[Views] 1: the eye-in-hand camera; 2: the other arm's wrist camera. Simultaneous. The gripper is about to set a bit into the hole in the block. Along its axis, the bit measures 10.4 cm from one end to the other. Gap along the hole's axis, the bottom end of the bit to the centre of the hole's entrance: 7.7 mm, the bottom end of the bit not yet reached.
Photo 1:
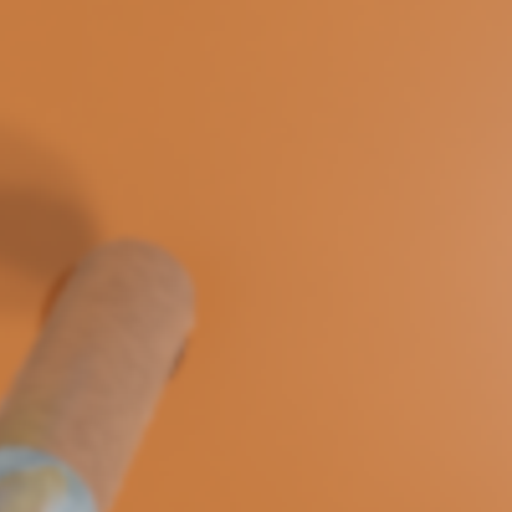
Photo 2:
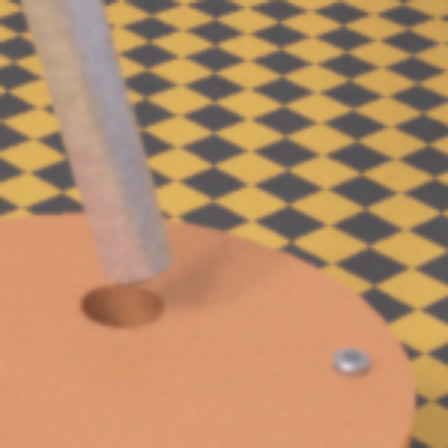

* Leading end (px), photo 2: (140, 269)
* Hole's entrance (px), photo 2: (122, 306)
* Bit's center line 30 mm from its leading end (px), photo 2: (78, 58)
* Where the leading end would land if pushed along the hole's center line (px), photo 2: (137, 321)
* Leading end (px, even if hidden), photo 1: (134, 296)
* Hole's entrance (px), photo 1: (113, 329)
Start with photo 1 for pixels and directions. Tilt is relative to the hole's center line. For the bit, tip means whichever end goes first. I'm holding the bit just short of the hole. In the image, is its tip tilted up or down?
Up
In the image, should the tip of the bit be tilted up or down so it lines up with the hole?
down
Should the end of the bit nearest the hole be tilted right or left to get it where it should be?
right
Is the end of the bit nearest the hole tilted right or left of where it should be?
left
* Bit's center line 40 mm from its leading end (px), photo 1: (38, 485)
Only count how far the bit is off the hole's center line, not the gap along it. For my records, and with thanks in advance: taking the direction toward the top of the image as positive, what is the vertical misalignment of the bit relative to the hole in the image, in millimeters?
+3 mm
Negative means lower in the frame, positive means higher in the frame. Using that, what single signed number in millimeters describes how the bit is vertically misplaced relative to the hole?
+3 mm
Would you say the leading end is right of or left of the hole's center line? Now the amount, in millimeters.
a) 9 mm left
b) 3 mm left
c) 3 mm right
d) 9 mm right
c
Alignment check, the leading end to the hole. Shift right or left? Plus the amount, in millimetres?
Left, 3 mm
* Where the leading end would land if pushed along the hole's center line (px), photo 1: (154, 295)
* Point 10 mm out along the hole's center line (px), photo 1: (85, 331)
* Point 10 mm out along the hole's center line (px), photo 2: (125, 240)
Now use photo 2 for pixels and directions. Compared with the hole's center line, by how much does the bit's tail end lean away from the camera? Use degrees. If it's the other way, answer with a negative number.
+1
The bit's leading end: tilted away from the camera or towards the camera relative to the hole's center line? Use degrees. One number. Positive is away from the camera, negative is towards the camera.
-1
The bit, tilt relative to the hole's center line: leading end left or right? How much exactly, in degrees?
Right, 17°
